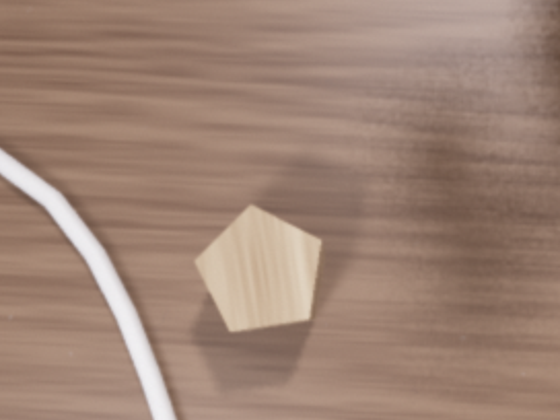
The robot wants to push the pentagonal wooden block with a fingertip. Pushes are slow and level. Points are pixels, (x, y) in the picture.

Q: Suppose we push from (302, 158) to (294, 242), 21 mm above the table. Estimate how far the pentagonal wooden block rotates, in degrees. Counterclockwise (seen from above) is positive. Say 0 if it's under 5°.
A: -17
